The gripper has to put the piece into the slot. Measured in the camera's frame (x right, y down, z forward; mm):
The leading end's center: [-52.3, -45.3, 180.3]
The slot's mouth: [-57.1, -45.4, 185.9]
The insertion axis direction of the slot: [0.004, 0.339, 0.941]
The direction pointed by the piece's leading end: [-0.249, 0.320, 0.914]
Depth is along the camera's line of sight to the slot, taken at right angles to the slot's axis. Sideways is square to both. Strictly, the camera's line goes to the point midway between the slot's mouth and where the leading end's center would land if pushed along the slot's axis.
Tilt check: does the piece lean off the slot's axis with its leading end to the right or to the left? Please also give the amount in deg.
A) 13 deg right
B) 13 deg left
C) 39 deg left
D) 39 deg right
B
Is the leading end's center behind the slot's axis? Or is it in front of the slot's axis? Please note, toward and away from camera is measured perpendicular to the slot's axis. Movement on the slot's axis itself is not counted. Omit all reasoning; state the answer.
In front
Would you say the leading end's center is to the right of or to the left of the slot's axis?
Right
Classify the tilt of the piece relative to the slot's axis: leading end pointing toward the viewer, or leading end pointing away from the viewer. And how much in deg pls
7 deg away
